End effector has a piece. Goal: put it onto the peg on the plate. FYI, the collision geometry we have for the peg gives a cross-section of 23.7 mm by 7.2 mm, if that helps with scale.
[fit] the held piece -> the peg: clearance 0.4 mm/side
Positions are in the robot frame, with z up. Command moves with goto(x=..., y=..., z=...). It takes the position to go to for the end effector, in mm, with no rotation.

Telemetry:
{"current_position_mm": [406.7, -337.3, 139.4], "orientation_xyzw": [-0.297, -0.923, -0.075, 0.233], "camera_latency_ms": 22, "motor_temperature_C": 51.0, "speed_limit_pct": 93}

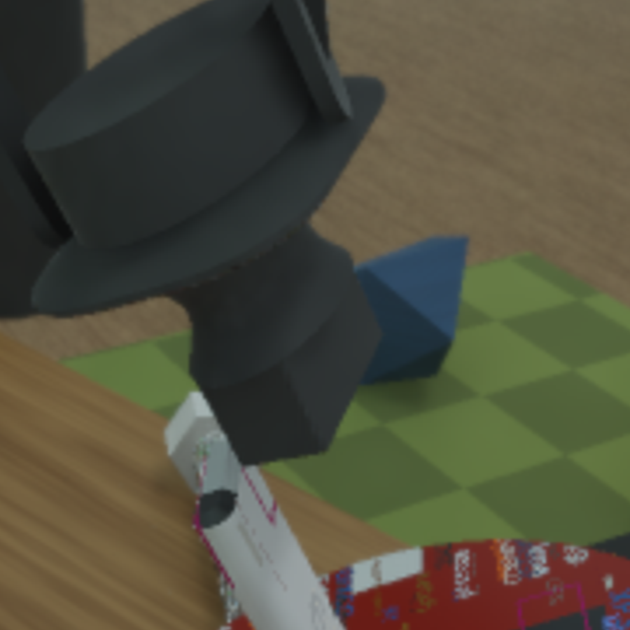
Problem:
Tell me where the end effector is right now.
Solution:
[406.7, -337.3, 139.4]
